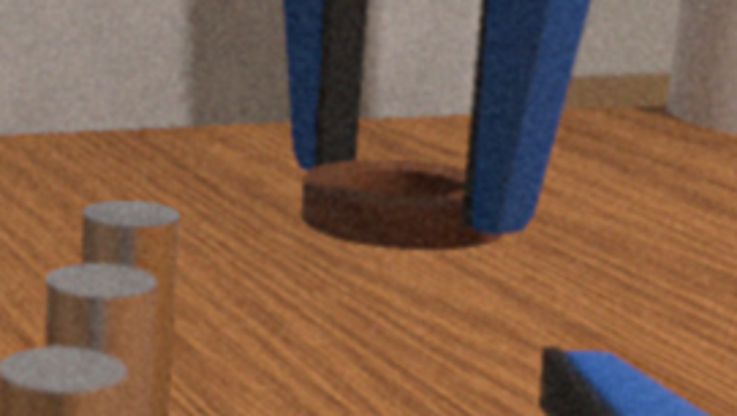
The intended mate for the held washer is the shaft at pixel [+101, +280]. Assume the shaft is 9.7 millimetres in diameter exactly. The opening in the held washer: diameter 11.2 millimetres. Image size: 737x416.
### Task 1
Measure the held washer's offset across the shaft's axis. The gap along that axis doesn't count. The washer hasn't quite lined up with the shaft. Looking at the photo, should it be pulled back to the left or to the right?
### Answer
It should be pulled back to the left.

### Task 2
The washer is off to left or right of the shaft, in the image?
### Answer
Right

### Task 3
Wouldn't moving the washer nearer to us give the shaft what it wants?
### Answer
Yes

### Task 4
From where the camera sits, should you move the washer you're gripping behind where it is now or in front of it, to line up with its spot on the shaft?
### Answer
In front
